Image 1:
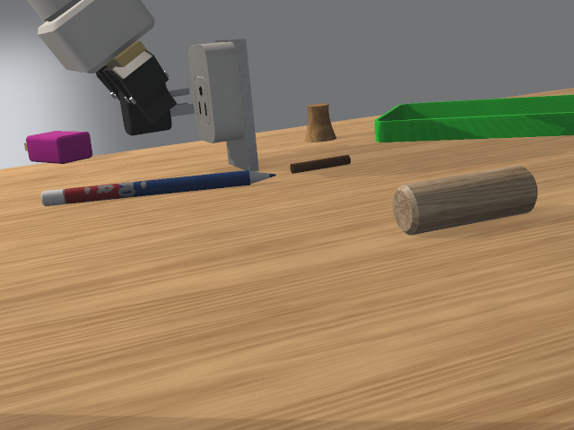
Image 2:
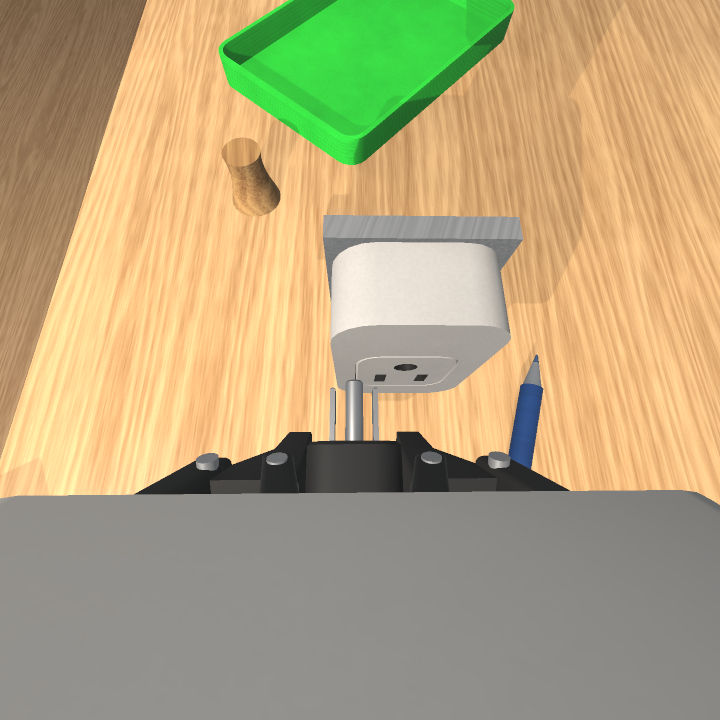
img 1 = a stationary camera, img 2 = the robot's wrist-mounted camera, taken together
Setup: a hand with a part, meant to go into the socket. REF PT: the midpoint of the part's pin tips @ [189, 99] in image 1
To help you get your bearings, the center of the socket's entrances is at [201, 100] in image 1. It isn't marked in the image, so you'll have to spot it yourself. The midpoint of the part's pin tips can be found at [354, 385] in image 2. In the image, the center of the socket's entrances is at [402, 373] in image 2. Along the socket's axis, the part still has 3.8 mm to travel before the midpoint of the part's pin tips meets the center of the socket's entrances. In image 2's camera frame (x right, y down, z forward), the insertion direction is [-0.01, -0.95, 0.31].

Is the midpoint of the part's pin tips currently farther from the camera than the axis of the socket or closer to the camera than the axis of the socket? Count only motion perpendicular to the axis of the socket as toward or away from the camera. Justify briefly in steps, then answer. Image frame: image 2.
Image 2: tip at [354, 385], socket at [402, 373]
Image 1: tip at [189, 99], socket at [201, 100]
Let g be the gap along the axis, d the offset away from image 2's camera, and s the offset to the right in image 2
s ≈ -14.4 mm
In image 2 it looks 3.1 mm out along the axis: 0.96 g + 0.27 d + 0.02 s = 3.1
In image 1 it looks -1.4 mm across the axis (down is positive): 1.0 d + 0.01 s = -1.4
Solving: g = 3.9 mm, d = -1.3 mm
Final answer: closer
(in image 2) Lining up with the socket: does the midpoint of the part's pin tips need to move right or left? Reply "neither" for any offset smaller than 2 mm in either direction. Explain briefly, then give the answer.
Tip at [354, 385], socket at [402, 373]
Gap along the axis ≈ 3.8 mm
Pushed straight in, it lands at [354, 373]
Its miss has a component of 48.6 px left
Scale that way ≈ 3.38 px/mm
Offset = 48.6 / 3.38 = 14.4 mm
Final answer: right
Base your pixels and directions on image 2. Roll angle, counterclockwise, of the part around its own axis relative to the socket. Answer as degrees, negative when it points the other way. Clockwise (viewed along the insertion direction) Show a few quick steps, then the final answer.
Across its tip, its midline runs from [329, 385] to [378, 385]
Matched to the socket, that would run from [329, 385] to [378, 385]
So it's rolled about 0°
Final answer: 0
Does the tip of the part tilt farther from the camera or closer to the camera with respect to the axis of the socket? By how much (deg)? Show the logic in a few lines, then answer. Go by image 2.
If it were straight, the part would be seen about 76° from end-on
It's seen about 77° from end-on
Its tail end leans 77 - 76 = 1° farther from the camera, so its tip points closer to the camera
Final answer: closer, 1°
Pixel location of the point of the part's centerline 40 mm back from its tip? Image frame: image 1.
[129, 108]
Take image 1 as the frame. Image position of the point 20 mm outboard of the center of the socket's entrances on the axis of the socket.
[171, 104]
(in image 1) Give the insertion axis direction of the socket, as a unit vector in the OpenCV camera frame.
[0.92, -0.17, 0.35]
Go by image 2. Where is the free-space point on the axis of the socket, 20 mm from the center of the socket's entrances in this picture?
[406, 442]
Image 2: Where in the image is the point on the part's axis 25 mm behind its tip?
[354, 476]
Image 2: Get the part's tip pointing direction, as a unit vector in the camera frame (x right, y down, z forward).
[-0.01, -0.96, 0.29]
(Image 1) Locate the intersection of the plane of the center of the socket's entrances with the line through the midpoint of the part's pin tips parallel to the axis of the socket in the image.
[195, 99]
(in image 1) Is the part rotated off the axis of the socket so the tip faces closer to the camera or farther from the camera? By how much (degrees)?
0°
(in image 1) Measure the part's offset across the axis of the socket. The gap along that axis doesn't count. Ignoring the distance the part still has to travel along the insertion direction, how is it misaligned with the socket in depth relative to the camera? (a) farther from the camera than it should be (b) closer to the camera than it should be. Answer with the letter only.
a
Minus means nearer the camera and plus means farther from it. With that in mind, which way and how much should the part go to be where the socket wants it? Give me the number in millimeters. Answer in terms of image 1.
-14.4 mm
